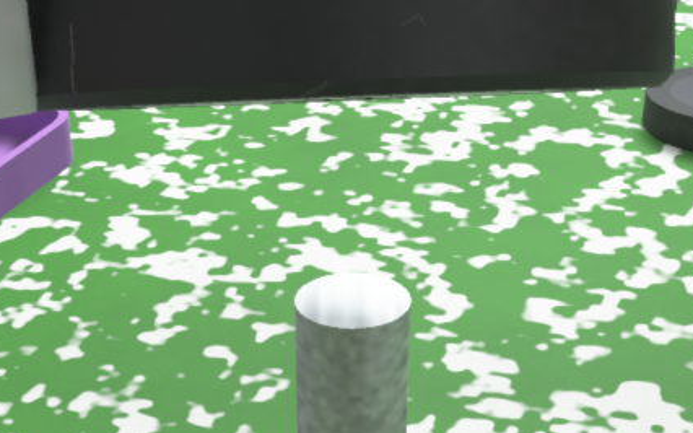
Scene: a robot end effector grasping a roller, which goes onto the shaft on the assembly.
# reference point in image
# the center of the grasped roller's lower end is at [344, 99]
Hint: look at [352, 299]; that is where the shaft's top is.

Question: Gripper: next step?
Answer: Tilt the roller's back end 21 degrees toward the camera, pivoting on its bottom. Move the roller 1 mm right and 5 mm away from the camera. Then guide it straight on.
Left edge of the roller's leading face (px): [30, 111]
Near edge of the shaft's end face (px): [352, 328]
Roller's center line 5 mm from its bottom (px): [342, 18]
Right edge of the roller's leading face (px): [666, 86]
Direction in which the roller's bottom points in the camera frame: [0.04, 0.97, 0.25]
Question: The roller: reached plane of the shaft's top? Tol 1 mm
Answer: No
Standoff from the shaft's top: 18 mm
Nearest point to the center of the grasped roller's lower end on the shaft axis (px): [353, 70]
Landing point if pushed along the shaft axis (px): [344, 335]
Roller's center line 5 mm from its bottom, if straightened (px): [344, 22]
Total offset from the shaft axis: 5 mm
